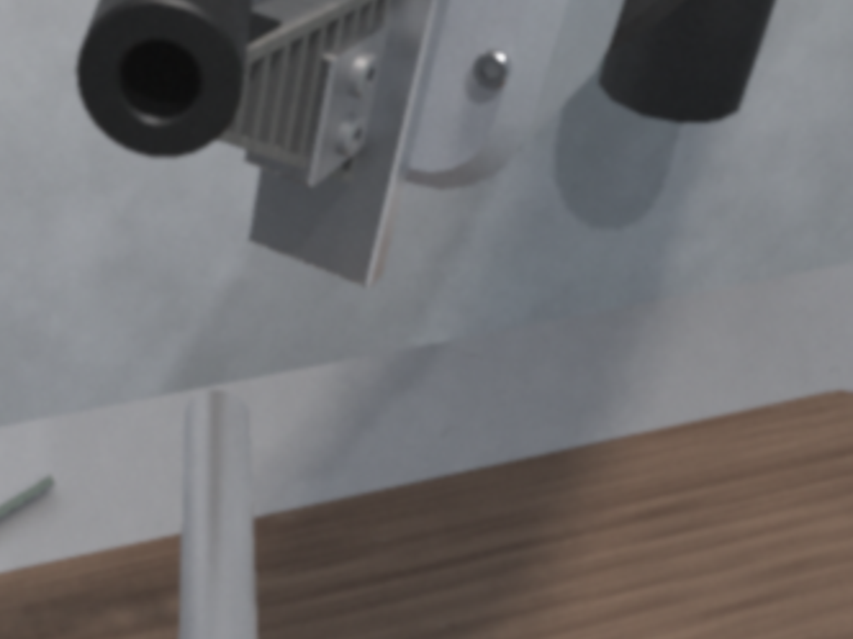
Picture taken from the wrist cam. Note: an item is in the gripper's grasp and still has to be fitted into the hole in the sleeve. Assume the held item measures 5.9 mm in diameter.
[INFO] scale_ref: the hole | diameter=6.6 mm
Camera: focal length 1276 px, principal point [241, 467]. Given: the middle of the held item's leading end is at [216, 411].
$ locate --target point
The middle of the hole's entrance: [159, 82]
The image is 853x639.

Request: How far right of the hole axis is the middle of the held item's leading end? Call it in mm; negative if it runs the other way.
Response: +9.2
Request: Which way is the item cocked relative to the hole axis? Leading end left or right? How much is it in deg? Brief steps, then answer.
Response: Leading end at [216, 411]
20 mm back along its center line: [217, 565]
If it were straight, that would be at [201, 561]
The difference has a component of 16.7 px right
At about 12.6 px/mm, that's 16.7 / 12.6 = 1.3 mm
Its back end leans asin(1.3 / 20) = 4° that way, so its leading end points left
=> 4 degrees left
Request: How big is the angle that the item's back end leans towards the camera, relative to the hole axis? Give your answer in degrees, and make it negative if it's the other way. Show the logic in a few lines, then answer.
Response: Leading end at [216, 411]
20 mm back along its center line: [217, 565]
If it were straight, that would be at [201, 561]
The difference has a component of 2.5 px away from the camera
At about 9.23 px/mm, that's 2.5 / 9.23 = 0.3 mm
Its back end leans asin(0.3 / 20) = 1° that way, so its leading end points towards the camera
=> -1
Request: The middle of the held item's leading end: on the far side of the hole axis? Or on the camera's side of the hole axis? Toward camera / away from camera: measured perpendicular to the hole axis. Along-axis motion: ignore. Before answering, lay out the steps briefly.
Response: Leading end at [216, 411], hole at [159, 82]
Gap along the axis ≈ 7.0 mm
Pushed straight in, it lands at [221, 368]
Its miss has a component of 270.7 px away from the camera
Scale that way ≈ 9.99 px/mm
Offset = 270.7 / 9.99 = 27.1 mm
=> far side
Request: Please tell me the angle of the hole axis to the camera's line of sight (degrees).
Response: 23
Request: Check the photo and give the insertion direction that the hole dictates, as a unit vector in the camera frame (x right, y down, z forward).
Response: [0.04, -0.63, 0.78]
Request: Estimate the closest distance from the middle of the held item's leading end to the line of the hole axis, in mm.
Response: 28.6
